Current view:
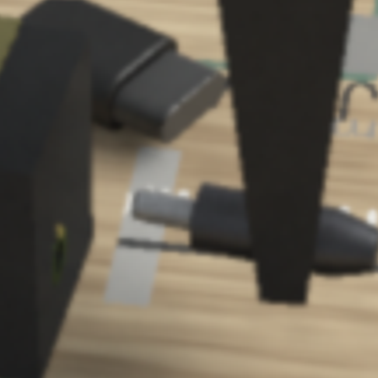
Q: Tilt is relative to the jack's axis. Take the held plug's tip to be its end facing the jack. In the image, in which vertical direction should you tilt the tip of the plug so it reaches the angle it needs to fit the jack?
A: Down

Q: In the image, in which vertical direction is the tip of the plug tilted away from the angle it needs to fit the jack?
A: Up

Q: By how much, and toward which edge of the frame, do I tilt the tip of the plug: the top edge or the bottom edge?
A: 3° toward the bottom edge

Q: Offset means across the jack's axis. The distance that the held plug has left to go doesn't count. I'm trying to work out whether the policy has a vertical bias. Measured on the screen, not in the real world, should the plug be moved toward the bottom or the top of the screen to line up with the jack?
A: Bottom

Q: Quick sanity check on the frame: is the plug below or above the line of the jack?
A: Above
